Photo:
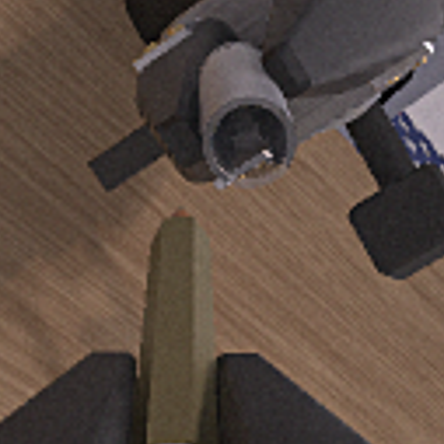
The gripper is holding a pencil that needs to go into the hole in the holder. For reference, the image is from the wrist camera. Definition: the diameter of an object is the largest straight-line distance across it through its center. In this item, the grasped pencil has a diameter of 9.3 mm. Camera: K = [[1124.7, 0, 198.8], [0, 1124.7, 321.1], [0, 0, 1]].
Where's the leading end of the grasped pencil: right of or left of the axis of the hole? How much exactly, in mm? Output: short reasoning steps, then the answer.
Leading end at (181,210), hole at (249,143)
Gap along the axis ≈ 3.5 mm
Pushed straight in, it lands at (181,203)
Its miss has a component of 73.4 px left
Scale that way ≈ 5.91 px/mm
Offset = 73.4 / 5.91 = 12.4 mm
=> Left, 12.4 mm
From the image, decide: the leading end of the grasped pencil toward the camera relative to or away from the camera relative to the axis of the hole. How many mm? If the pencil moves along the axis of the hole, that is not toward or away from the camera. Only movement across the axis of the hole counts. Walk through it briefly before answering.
Leading end at (181,210), hole at (249,143)
Gap along the axis ≈ 3.5 mm
Pushed straight in, it lands at (181,203)
Its miss has a component of 53.9 px away from the camera
Scale that way ≈ 5.69 px/mm
Offset = 53.9 / 5.69 = 9.5 mm
=> Away, 9.5 mm
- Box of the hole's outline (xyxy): [212, 106, 287, 179]
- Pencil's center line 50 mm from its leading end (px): (177,330)
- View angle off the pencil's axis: 18°
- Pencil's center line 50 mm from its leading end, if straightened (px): (180,338)
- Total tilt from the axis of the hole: 1°
